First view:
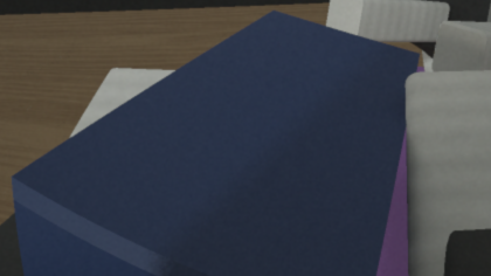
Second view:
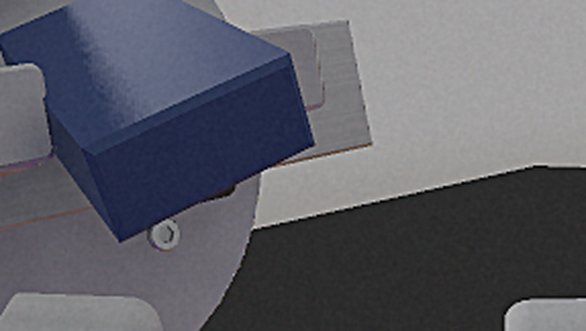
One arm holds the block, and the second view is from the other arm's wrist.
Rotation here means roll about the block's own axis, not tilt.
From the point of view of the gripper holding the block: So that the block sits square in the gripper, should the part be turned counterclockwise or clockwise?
Counterclockwise
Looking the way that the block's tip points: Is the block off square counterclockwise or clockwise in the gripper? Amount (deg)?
Clockwise, 16°
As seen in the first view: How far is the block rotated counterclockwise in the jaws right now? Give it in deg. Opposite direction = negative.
-16
